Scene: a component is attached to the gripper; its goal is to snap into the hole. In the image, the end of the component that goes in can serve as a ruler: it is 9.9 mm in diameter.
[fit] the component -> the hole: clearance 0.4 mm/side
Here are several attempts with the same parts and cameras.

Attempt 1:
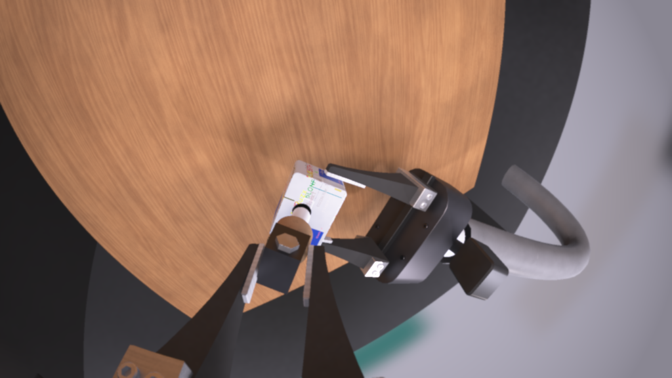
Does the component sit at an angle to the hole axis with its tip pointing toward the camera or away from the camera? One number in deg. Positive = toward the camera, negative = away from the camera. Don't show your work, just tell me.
-1.9
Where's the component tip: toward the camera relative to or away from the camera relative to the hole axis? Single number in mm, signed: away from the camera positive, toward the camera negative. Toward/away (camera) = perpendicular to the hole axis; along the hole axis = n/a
-5.1
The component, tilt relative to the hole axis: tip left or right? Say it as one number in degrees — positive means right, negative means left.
+10.0

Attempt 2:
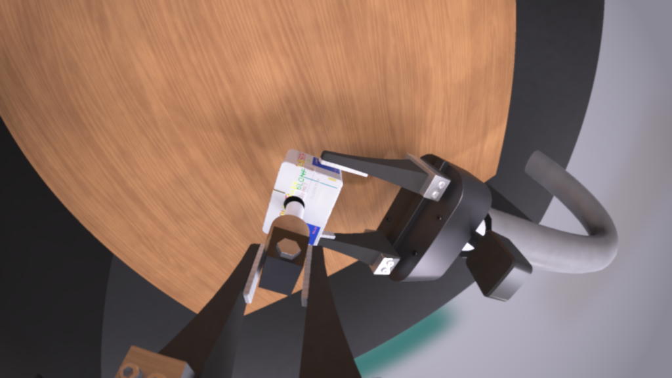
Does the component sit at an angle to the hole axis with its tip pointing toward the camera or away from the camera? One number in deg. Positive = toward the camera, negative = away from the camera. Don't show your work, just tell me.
+3.4
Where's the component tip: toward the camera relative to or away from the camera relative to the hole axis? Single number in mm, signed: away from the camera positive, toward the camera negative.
+1.2

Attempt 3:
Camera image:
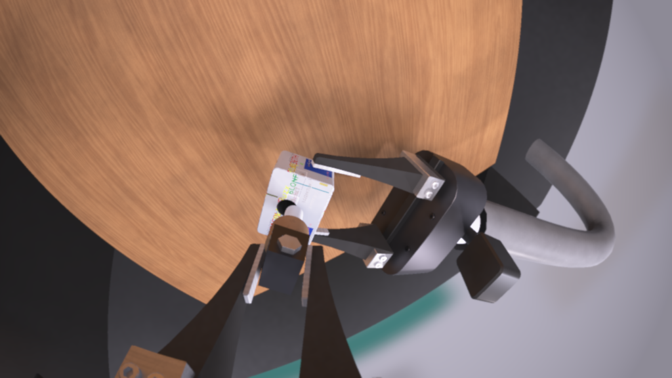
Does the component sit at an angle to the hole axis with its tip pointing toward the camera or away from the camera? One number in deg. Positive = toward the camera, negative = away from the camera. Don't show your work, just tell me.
-7.2

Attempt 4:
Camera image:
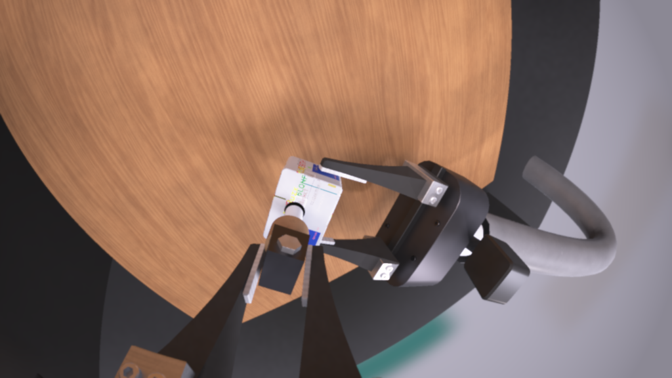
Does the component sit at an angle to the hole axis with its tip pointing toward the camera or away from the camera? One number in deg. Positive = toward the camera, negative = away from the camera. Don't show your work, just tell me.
0.0
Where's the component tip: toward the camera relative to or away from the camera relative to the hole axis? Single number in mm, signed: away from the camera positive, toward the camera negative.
0.0
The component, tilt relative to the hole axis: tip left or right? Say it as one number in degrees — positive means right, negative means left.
0.0

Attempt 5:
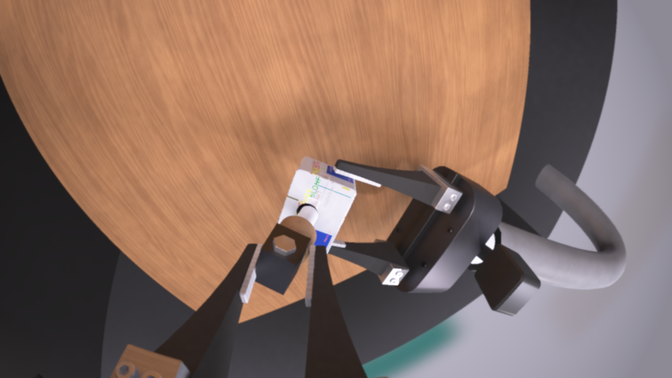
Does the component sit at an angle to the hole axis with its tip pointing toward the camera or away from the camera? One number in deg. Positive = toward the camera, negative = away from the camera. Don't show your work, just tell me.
+2.8
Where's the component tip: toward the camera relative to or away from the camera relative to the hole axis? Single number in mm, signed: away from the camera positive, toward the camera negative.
-0.5
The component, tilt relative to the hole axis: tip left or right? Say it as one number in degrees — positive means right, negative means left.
+9.5

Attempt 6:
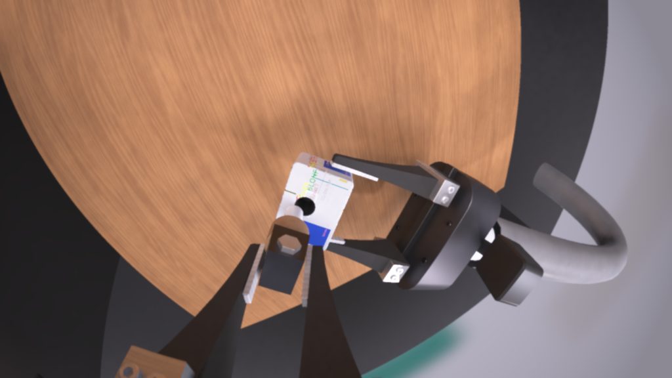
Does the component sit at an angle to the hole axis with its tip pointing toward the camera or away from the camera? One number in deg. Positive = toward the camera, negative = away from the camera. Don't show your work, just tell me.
+1.2
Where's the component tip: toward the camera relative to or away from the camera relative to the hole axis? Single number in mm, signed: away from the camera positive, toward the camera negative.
+4.9
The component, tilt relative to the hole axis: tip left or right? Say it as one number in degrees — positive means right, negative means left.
-3.0

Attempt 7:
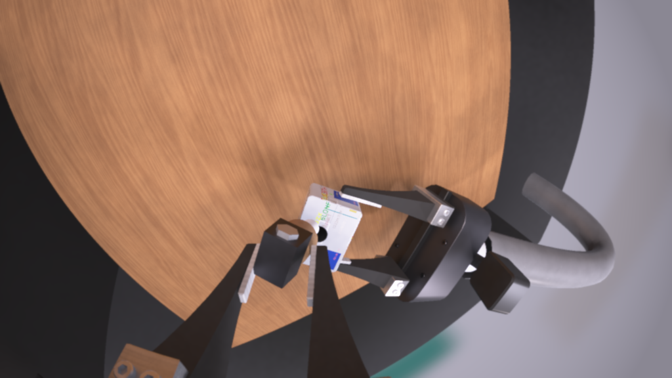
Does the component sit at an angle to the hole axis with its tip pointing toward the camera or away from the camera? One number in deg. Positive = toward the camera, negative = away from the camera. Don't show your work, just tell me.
-10.5
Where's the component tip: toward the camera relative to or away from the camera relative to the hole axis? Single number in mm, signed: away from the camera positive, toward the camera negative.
-9.4
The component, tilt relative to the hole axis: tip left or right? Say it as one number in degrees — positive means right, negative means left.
+14.3

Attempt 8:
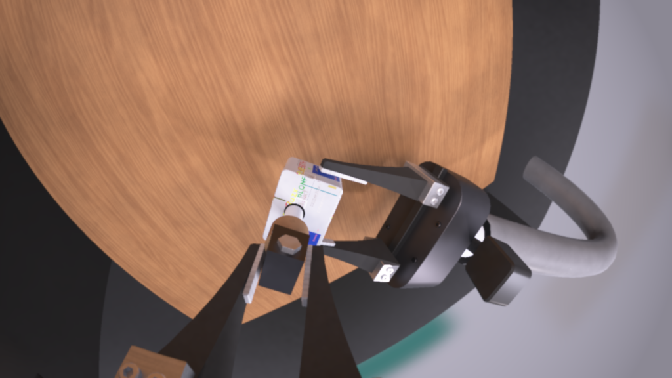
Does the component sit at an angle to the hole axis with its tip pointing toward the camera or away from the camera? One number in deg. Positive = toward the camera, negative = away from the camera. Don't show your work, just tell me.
0.0
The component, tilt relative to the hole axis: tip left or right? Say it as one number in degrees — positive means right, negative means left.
0.0
